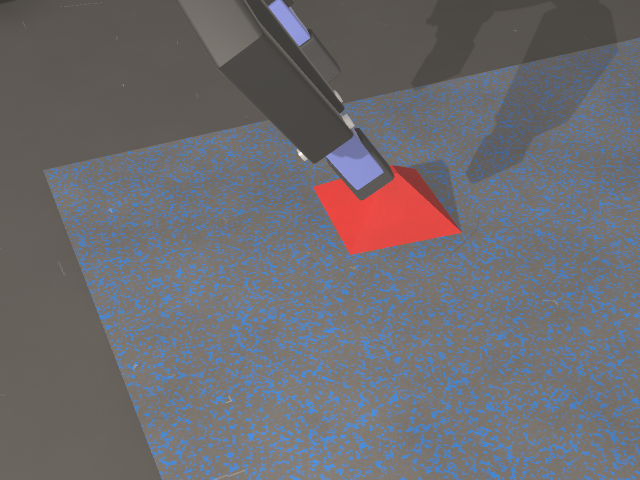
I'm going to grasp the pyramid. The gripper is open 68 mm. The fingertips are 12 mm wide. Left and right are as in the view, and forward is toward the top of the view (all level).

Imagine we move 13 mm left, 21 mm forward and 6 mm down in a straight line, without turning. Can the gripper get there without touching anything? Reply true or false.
true
